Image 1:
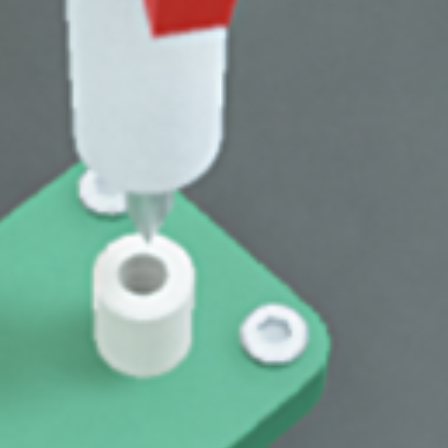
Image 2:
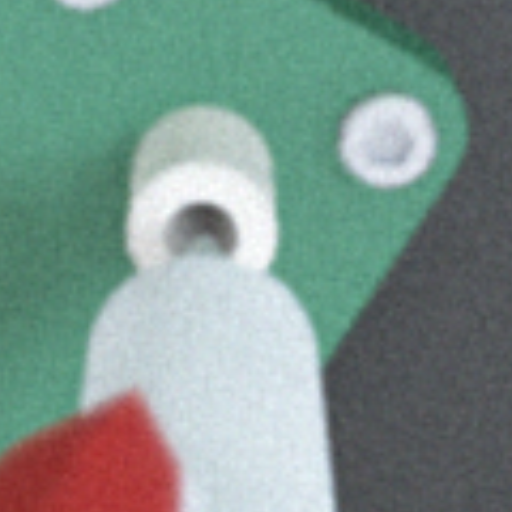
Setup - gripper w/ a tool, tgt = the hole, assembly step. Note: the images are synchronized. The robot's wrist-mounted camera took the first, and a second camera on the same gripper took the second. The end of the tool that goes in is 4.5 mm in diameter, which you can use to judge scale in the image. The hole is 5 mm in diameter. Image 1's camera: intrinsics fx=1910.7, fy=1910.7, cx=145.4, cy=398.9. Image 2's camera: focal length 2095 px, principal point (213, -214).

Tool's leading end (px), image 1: (148, 241)
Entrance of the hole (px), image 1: (143, 274)
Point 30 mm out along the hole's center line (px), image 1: (141, 72)
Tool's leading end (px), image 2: (203, 240)
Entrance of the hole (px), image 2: (201, 236)
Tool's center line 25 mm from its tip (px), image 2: (201, 439)
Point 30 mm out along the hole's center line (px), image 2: (198, 476)
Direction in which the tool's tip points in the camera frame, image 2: [0.00, -0.18, 0.98]
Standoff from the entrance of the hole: 3.7 mm
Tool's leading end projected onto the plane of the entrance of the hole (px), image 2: (203, 217)
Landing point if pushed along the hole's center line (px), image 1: (148, 263)
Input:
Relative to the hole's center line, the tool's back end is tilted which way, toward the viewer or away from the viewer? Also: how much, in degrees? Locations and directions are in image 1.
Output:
Toward, 0.1°
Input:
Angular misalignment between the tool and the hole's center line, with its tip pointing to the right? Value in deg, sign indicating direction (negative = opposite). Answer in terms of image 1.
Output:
0.0
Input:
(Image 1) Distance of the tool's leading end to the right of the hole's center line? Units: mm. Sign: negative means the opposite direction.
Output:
0.5
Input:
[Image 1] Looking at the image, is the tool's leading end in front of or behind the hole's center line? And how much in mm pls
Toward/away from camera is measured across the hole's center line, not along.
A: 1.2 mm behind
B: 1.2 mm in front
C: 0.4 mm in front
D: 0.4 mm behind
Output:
A
